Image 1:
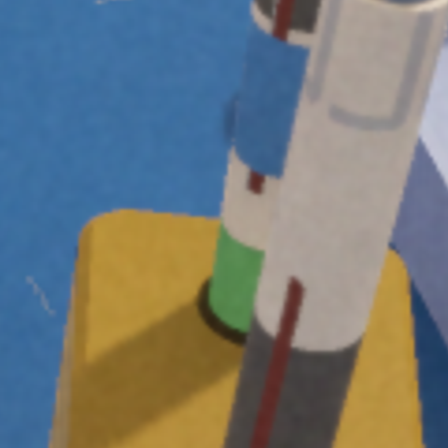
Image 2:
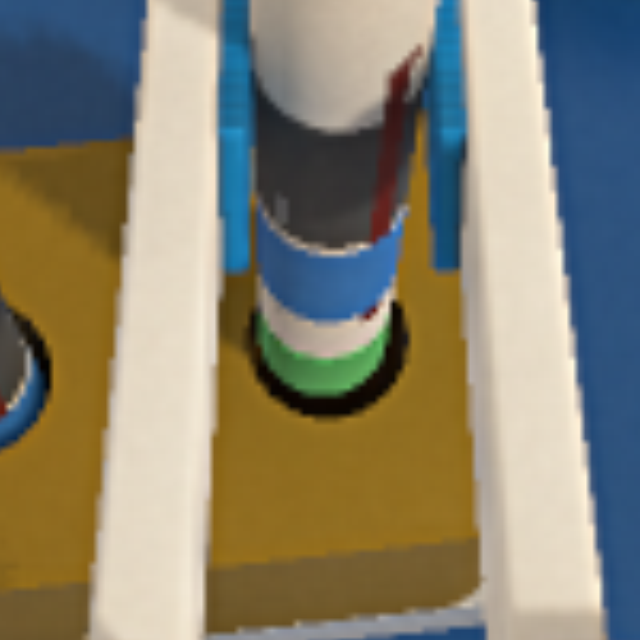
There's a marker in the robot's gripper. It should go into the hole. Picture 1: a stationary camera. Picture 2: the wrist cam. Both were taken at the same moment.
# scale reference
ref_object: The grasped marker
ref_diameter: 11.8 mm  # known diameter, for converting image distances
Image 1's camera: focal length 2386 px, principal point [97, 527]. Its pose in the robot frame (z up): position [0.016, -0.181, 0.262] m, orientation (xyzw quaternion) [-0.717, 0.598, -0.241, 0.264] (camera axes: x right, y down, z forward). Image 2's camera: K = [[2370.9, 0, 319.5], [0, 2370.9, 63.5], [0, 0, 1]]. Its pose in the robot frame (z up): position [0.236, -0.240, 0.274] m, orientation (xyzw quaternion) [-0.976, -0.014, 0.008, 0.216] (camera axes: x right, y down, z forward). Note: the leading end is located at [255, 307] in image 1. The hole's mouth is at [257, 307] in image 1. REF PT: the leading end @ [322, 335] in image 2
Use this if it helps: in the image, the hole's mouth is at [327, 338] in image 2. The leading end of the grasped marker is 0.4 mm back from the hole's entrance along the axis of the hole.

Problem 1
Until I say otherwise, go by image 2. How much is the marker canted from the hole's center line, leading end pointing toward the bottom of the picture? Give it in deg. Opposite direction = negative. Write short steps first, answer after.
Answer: Leading end at [322, 335]
50 mm back along its center line: [334, 149]
If it were straight, that would be at [323, 174]
The difference has a component of 24.4 px toward the top of the picture
At about 12.91 px/mm, that's 24.4 / 12.91 = 1.9 mm
Its rear end leans asin(1.9 / 50) = 2° that way, so its leading end points toward the bottom of the picture
Final answer: +2
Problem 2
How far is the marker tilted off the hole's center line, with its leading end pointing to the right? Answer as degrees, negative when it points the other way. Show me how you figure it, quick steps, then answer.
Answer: Leading end at [322, 335]
50 mm back along its center line: [334, 149]
If it were straight, that would be at [323, 174]
The difference has a component of 10.7 px to the right
At about 13.55 px/mm, that's 10.7 / 13.55 = 0.8 mm
Its rear end leans asin(0.8 / 50) = 1° that way, so its leading end points to the left
Final answer: -1
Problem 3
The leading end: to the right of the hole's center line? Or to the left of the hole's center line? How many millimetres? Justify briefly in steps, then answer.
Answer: Leading end at [322, 335], hole at [327, 338]
Gap along the axis ≈ 0.4 mm
Pushed straight in, it lands at [322, 336]
Its miss has a component of 4.8 px to the left
Scale that way ≈ 10.69 px/mm
Offset = 4.8 / 10.69 = 0.4 mm
Final answer: 0.4 mm left
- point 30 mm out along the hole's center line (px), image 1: [300, 113]
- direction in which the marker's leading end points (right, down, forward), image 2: [-0.02, 0.38, 0.92]
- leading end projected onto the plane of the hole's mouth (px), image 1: [255, 309]
